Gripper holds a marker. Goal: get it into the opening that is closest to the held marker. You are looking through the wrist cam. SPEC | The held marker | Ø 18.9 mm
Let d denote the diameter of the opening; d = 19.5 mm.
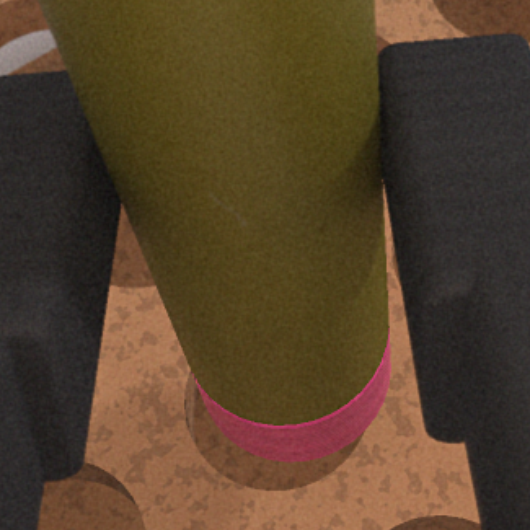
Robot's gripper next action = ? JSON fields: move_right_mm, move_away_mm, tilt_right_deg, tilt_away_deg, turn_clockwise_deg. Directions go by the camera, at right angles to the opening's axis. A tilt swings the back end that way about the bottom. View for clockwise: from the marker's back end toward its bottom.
{"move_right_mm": -2.2, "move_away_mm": 0.2, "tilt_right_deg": 1, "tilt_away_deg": -1, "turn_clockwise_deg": 0}
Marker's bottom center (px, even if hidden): [296, 369]
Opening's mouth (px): [278, 395]
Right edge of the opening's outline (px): [369, 377]
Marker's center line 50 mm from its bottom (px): [232, 81]
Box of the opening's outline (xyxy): [184, 307, 371, 490]
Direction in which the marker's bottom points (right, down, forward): [0.05, 0.58, 0.82]
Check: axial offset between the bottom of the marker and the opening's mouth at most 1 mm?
No
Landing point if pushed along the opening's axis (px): [299, 392]
